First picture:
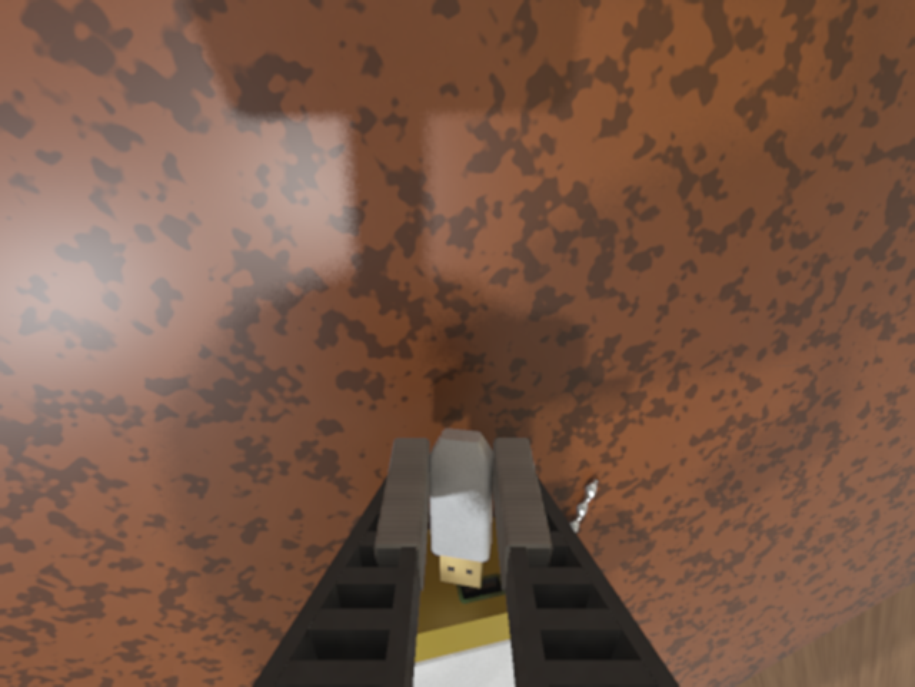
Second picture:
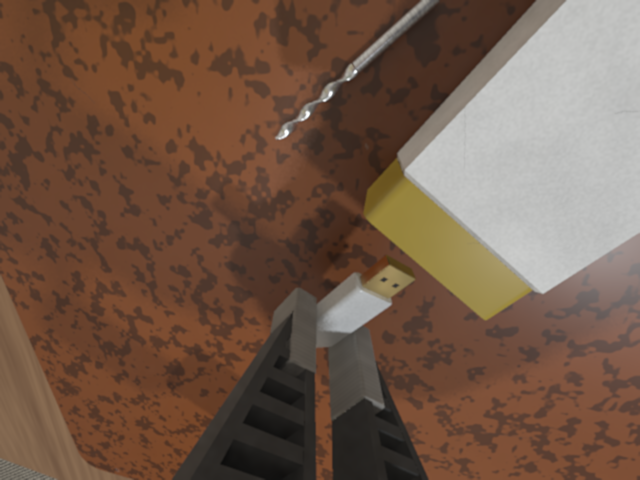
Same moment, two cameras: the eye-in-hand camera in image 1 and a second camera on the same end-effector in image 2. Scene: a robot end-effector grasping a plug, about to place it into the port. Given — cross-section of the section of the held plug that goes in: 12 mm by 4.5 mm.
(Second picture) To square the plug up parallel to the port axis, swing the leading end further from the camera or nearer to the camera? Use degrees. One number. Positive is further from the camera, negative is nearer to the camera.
5
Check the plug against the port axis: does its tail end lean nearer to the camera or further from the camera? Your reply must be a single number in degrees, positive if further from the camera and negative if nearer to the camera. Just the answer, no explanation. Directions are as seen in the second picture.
5
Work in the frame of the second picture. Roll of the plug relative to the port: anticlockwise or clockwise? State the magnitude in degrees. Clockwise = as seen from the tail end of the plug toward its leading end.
24 degrees clockwise
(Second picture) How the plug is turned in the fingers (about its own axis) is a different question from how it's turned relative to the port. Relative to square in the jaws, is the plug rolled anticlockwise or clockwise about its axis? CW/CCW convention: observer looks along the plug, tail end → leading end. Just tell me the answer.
Clockwise
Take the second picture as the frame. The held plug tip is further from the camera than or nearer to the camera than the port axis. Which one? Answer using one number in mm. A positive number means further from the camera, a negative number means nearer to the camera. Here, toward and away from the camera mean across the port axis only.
2
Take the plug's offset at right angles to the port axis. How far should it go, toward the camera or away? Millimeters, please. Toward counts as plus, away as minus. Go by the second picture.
+2 mm
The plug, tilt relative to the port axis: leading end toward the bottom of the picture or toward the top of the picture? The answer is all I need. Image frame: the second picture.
Down
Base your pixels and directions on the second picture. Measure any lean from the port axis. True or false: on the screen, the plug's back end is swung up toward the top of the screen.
True
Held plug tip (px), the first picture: (461,577)
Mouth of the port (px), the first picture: (481,588)
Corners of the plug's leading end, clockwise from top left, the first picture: (443,568), (482,574), (480,588), (440,581)
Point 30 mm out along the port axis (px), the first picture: (484,519)
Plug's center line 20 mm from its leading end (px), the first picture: (461,525)
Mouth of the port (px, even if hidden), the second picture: (402,239)
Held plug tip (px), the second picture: (401,266)
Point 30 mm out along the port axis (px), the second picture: (337,299)
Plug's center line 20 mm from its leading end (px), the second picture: (357,300)
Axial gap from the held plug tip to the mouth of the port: 7 mm
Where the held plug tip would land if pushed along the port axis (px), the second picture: (418,252)
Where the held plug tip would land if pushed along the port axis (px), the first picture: (461,591)
